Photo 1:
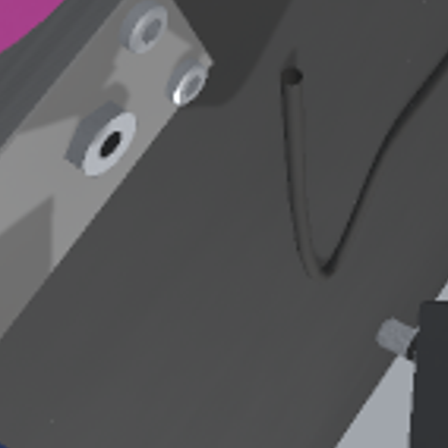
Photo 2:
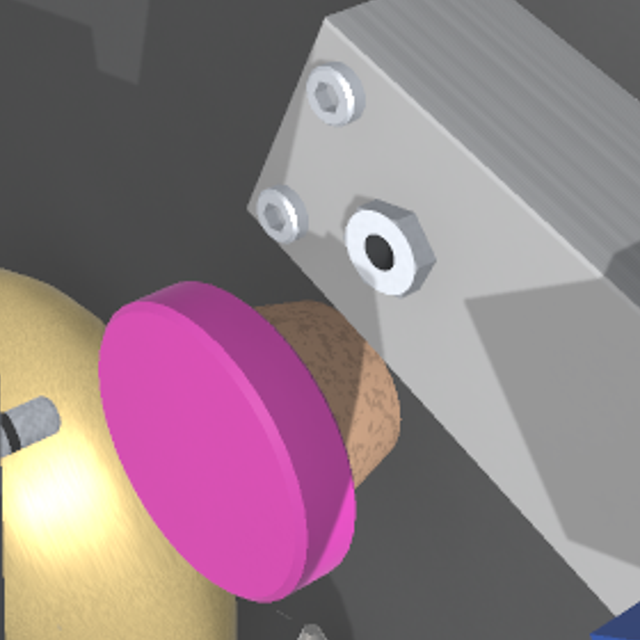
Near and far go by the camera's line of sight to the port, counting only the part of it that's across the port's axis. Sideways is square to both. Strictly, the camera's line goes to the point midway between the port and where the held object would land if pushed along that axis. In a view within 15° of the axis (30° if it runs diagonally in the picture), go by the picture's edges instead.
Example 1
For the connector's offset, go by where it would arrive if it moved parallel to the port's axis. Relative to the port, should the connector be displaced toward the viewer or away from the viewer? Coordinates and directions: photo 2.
Away from the viewer
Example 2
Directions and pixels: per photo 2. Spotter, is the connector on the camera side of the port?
Yes
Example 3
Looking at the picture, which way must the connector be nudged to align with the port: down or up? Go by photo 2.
Up
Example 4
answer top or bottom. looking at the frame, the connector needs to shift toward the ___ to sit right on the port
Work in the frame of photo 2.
top
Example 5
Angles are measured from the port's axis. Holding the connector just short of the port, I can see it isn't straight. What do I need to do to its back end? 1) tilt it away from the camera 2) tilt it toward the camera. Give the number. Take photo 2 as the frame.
2
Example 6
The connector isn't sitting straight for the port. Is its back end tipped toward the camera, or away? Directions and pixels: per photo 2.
Away
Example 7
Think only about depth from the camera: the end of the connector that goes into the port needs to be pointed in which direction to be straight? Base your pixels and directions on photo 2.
Away from the camera
